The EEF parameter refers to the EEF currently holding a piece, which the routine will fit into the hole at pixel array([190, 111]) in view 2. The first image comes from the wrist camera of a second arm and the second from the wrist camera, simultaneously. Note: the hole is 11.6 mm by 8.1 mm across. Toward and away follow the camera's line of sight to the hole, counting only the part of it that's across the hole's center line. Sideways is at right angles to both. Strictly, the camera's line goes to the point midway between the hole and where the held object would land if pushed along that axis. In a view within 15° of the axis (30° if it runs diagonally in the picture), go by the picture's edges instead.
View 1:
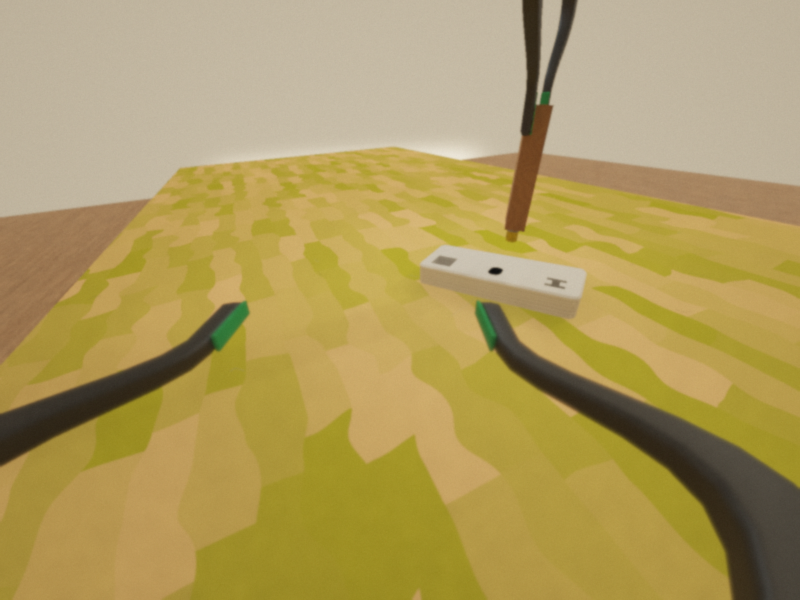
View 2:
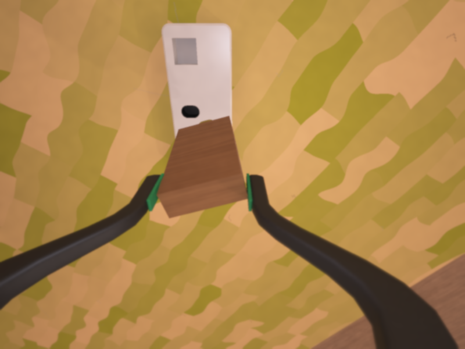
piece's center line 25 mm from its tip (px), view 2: (206, 143)
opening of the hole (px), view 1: (495, 271)
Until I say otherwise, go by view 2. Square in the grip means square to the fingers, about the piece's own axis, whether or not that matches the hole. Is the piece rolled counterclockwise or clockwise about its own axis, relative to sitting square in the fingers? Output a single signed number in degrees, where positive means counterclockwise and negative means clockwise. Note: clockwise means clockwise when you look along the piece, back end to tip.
+14
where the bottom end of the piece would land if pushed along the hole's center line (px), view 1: (507, 264)
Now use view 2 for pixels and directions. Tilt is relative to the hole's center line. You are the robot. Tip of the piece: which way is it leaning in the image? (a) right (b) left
b
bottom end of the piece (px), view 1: (510, 239)
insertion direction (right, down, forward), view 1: [0.04, 0.85, 0.53]
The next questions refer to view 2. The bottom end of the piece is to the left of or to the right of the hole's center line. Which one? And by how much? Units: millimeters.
12 mm right
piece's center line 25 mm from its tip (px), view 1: (520, 196)
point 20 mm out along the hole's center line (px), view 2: (184, 121)
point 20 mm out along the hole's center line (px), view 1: (499, 239)
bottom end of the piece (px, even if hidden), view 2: (206, 125)
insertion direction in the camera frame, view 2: [0.00, -0.49, 0.87]
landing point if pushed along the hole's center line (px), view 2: (209, 117)
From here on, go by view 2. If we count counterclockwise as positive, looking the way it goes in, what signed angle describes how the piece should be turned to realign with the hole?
-14°
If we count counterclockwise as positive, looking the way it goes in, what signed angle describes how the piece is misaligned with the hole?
14°
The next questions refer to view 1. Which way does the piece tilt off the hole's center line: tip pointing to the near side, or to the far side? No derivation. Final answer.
near side
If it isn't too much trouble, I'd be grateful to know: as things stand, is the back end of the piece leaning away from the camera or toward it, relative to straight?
Away
